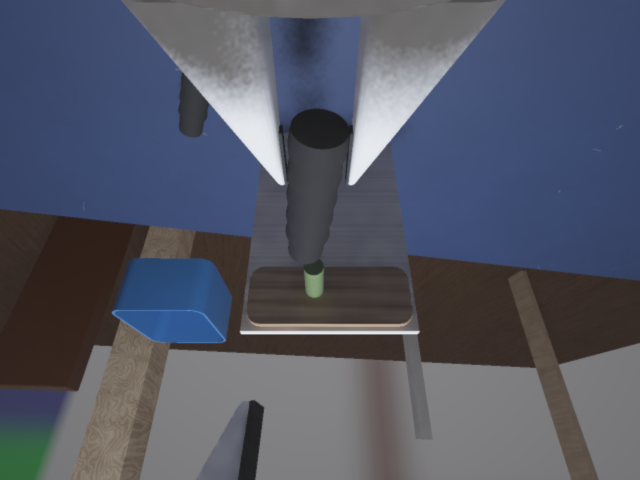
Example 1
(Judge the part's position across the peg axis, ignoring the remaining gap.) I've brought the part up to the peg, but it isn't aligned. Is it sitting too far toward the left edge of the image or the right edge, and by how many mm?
The left edge, 3.4 mm
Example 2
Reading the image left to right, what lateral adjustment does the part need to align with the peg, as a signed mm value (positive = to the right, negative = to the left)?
+3.4 mm
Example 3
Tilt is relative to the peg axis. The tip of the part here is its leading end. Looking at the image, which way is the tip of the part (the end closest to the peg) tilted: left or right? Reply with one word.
left
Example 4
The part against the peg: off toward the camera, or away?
away
